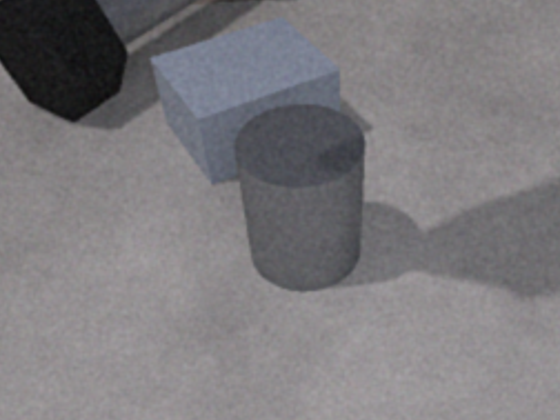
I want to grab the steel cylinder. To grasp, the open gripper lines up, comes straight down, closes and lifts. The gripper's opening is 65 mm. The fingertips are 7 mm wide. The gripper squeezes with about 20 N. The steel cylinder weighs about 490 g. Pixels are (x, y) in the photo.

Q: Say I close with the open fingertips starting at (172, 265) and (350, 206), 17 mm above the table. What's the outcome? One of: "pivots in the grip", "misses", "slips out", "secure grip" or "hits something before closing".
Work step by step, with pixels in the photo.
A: Way in: a finger hits the steel cylinder at (356, 138).
Answer: hits something before closing
